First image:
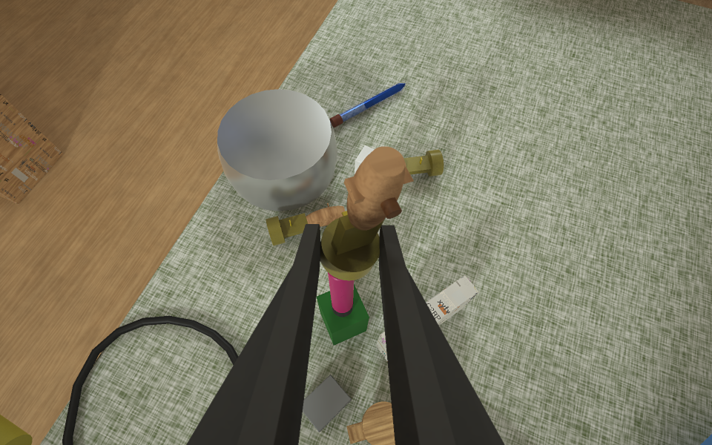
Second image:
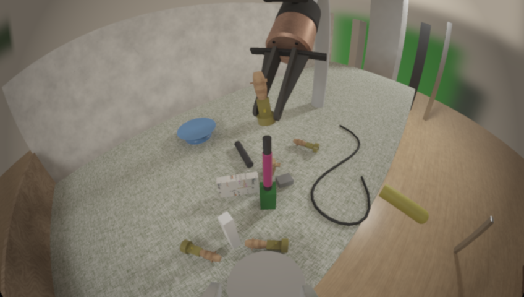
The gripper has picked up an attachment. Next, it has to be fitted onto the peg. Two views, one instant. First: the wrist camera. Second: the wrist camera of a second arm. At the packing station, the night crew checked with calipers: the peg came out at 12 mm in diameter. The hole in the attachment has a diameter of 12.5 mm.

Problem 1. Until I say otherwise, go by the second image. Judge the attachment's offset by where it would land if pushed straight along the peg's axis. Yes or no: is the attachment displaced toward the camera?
No
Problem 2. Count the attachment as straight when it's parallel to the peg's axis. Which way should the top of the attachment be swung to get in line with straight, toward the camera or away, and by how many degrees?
Toward the camera, 3°
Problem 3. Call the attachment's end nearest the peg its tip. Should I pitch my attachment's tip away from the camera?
Yes.
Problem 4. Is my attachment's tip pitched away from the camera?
No.
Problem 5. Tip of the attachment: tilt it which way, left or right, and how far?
9° to the left
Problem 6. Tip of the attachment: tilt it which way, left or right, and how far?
9° to the left
